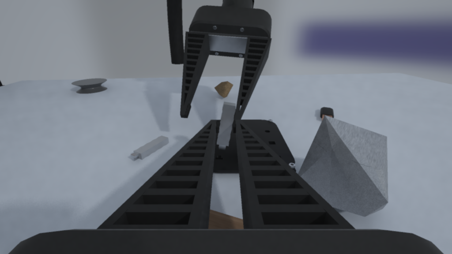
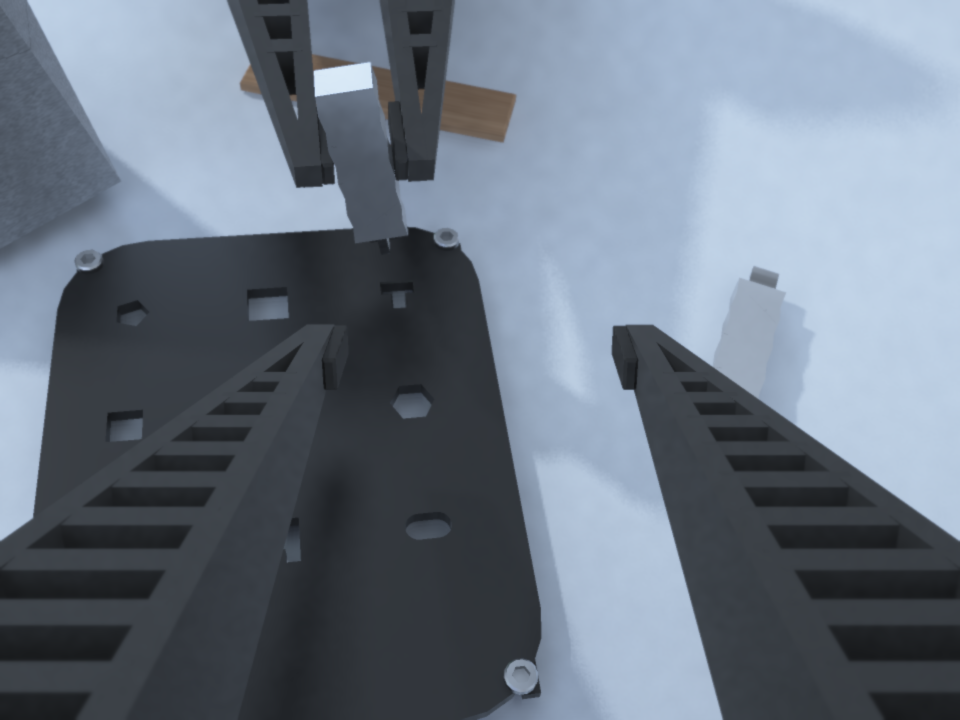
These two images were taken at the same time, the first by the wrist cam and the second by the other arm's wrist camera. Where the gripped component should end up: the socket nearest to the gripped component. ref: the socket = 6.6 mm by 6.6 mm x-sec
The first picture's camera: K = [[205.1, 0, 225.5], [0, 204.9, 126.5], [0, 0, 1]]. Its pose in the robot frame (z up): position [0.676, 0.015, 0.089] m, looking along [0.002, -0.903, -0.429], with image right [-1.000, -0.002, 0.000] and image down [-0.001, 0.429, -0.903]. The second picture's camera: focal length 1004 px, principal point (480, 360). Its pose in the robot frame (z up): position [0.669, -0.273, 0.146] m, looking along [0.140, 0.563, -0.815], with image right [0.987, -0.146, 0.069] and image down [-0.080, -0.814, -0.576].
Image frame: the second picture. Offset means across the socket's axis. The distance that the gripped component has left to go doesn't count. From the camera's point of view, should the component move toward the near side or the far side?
Toward the near side.
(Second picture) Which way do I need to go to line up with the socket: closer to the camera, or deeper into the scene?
Closer to the camera.
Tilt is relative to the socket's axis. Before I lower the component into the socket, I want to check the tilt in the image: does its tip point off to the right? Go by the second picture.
Yes
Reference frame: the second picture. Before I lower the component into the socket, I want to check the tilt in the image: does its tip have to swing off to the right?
No
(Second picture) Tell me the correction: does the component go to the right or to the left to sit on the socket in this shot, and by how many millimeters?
To the right, 3 millimeters
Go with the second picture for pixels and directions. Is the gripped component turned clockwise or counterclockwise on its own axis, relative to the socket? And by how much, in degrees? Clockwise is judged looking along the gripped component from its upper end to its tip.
1° clockwise
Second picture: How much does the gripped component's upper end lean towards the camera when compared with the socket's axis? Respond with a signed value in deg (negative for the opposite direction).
1
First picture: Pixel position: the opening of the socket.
(219, 157)
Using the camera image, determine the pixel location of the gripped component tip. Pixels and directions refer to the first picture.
(221, 148)
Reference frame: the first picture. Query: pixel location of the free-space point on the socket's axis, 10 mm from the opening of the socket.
(219, 147)
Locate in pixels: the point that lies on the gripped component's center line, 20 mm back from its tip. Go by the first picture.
(225, 128)
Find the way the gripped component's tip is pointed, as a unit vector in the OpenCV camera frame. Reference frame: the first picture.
[-0.16, 0.89, 0.43]
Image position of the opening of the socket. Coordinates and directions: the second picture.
(398, 294)
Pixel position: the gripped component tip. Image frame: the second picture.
(384, 243)
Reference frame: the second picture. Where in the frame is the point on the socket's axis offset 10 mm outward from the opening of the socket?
(398, 262)
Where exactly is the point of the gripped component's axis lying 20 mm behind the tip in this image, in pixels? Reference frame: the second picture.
(366, 172)
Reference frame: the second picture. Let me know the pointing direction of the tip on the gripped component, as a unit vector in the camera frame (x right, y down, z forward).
[0.09, 0.56, 0.82]
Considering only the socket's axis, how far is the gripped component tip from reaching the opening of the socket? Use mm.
12 mm
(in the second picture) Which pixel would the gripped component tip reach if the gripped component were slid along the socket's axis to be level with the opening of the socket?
(385, 281)
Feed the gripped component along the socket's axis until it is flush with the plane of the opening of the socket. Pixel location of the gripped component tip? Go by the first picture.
(221, 159)
